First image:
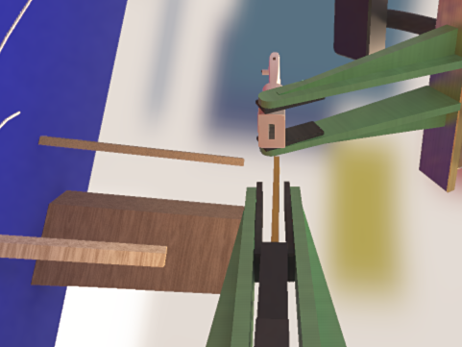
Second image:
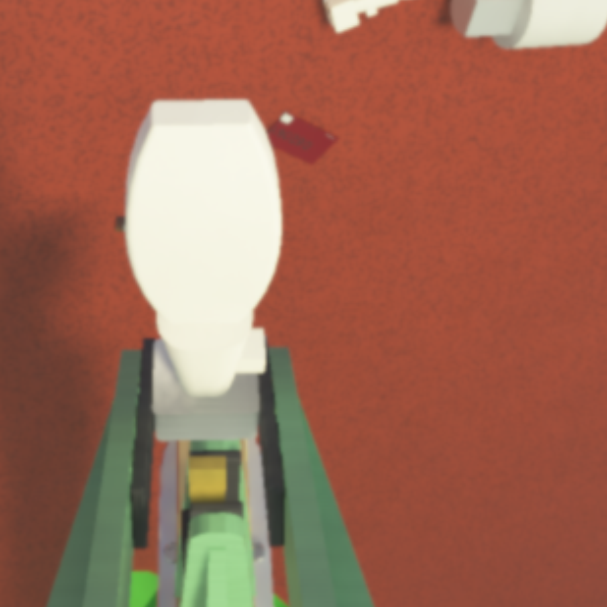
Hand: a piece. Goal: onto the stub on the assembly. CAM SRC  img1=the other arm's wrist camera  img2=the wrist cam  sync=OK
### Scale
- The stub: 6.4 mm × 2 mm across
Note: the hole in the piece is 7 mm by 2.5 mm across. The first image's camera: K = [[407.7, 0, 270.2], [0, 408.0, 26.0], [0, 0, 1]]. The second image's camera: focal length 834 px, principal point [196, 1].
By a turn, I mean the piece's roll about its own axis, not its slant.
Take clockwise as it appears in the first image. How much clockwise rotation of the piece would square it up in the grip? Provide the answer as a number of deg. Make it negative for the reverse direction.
0
